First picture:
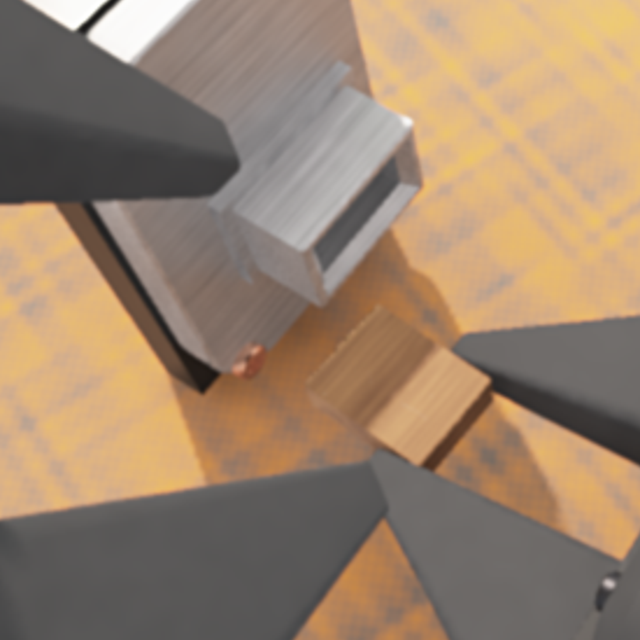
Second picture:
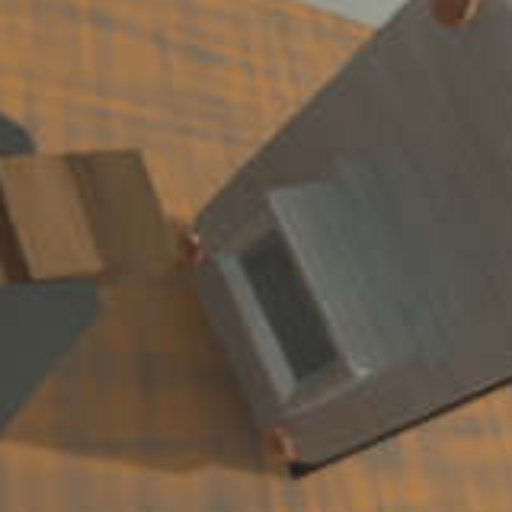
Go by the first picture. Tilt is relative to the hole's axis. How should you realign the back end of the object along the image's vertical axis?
Tilt it up

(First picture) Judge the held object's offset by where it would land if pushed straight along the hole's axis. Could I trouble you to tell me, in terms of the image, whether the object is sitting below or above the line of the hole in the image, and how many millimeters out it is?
Below, 19.5 mm

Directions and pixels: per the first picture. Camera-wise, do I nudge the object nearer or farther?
farther

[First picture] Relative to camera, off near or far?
Near

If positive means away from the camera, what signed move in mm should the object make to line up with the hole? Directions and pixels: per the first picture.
+2.3 mm
